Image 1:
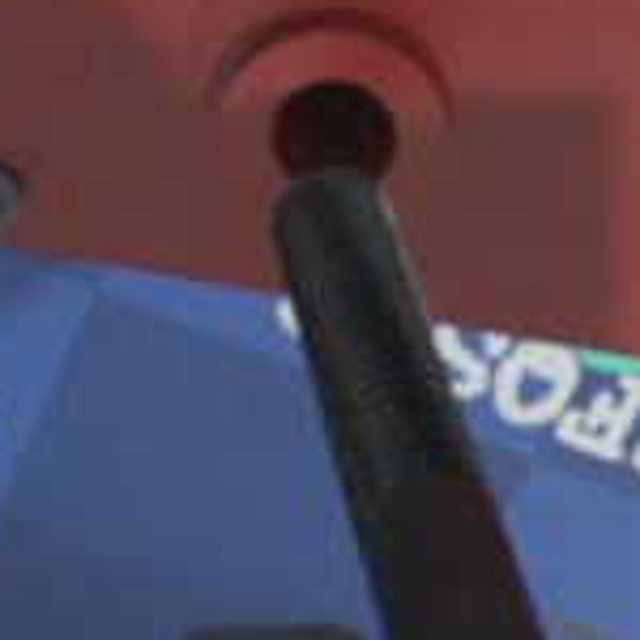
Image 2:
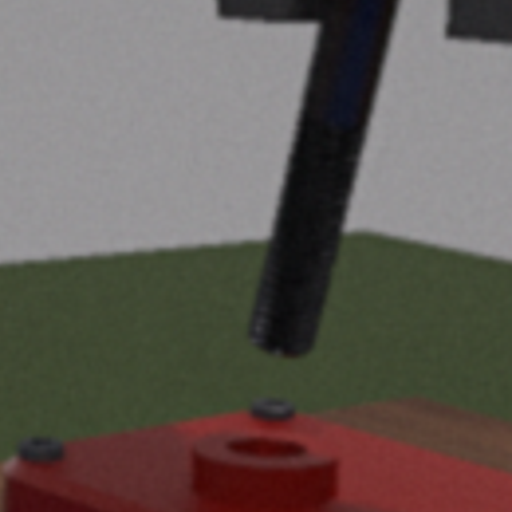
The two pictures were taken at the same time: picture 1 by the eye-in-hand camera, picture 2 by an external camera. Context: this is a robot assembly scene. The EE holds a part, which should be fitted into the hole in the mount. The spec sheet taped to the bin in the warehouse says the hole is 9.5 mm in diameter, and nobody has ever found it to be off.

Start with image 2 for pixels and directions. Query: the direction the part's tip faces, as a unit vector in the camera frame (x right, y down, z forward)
[-0.19, 0.82, 0.53]
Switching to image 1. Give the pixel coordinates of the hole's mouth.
(333, 138)
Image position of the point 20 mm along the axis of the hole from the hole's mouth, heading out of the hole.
(299, 277)
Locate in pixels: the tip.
(325, 214)
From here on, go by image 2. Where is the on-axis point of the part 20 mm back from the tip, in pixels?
(318, 182)
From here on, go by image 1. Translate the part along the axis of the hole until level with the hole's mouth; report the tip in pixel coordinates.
(344, 132)
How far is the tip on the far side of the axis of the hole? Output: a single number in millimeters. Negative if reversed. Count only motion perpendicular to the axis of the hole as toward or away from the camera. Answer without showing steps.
-1
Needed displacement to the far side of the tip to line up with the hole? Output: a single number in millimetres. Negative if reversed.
1
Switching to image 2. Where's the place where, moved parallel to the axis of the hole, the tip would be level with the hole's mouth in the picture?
(274, 448)
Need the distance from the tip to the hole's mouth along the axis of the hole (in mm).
12 mm
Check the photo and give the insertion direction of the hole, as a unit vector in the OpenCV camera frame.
[-0.05, 0.97, 0.26]
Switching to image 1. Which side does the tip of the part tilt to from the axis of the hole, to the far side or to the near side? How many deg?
Near side, 5 degrees
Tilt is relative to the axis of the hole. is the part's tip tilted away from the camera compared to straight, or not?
no
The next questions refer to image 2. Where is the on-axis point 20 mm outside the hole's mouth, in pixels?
(275, 274)
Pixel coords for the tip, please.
(280, 341)
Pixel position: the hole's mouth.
(266, 447)
